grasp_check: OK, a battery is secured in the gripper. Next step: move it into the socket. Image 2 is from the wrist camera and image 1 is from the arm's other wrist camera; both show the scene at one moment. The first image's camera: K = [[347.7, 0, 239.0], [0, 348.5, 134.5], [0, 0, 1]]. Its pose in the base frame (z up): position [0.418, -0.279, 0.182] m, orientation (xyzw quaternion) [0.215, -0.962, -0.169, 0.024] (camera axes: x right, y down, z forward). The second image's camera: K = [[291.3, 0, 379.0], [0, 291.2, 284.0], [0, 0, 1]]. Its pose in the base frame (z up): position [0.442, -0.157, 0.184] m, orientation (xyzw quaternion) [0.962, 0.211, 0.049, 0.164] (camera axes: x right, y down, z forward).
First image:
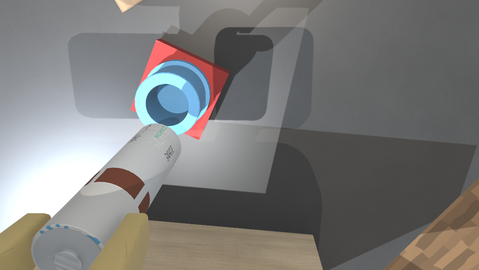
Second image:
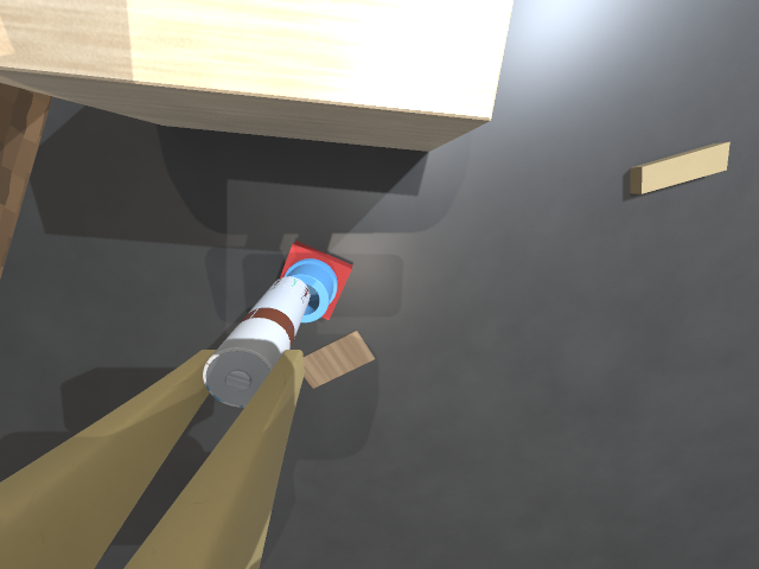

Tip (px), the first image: (158, 144)
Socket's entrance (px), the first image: (167, 105)
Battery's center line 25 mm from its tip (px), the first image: (135, 174)
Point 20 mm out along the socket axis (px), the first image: (155, 118)
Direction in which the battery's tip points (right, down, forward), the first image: [0.09, -0.36, 0.93]
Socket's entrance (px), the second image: (302, 299)
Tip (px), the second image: (290, 294)
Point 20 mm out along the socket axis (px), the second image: (293, 315)
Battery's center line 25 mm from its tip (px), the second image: (277, 316)
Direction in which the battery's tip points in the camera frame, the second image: [-0.09, -0.31, 0.95]
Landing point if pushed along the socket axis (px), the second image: (300, 281)
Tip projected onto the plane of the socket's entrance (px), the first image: (169, 128)
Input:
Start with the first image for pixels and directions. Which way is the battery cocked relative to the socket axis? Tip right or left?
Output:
Right
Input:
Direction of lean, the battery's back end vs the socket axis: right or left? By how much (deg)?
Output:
3.5 degrees left
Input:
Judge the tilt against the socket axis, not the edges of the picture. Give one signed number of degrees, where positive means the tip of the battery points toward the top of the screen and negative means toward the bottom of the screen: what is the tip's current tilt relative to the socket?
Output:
1.8
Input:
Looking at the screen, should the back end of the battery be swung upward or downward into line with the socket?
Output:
upward
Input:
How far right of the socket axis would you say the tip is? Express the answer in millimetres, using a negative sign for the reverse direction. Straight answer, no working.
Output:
0
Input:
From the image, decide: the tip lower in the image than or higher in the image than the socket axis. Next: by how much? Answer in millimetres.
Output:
11 mm lower
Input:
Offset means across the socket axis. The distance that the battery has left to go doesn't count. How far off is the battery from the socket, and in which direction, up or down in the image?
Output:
11 mm down
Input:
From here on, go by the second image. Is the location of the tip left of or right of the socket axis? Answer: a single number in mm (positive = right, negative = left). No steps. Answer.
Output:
0
